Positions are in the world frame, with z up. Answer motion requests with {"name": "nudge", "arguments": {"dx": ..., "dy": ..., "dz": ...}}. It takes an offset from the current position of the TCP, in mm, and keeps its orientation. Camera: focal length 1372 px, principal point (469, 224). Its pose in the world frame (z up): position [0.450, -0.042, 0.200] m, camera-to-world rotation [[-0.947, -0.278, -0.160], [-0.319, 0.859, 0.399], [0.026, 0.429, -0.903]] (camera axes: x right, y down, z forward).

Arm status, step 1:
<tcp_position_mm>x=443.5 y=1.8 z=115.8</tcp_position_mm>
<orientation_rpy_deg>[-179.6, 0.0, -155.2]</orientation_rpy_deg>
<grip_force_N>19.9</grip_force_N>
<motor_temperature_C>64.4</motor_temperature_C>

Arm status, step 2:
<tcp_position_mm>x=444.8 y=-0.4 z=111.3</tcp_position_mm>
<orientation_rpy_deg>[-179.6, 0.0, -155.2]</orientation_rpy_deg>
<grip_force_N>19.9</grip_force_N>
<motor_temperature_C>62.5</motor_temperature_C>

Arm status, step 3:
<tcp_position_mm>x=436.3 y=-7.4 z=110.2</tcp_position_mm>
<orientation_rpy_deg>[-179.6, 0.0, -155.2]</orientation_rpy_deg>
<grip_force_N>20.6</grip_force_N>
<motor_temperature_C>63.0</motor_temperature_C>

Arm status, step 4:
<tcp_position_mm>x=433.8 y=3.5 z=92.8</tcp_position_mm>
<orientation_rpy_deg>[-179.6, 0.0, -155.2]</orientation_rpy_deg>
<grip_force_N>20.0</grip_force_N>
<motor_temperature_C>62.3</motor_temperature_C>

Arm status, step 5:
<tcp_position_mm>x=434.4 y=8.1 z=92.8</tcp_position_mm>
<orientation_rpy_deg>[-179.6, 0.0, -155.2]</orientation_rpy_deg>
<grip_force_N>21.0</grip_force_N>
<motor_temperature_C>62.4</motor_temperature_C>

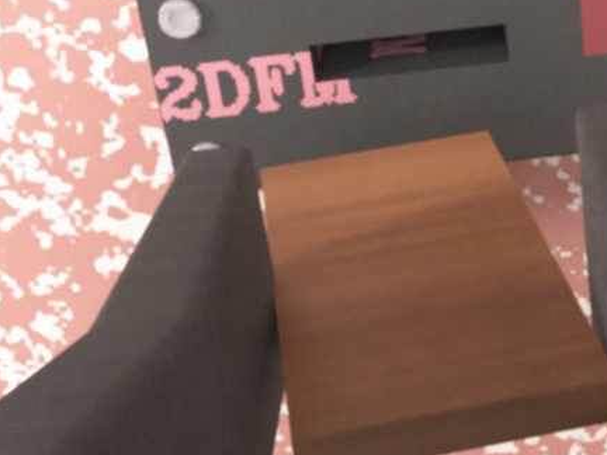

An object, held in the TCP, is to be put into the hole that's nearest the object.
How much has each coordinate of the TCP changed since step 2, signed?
x=-10.4 y=8.5 z=-18.5
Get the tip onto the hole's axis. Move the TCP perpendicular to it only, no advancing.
{"name": "nudge", "arguments": {"dx": -2.6, "dy": -1.5, "dz": 0.0}}
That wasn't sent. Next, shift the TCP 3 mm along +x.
{"name": "nudge", "arguments": {"dx": 3.0, "dy": 0.0, "dz": 0.0}}
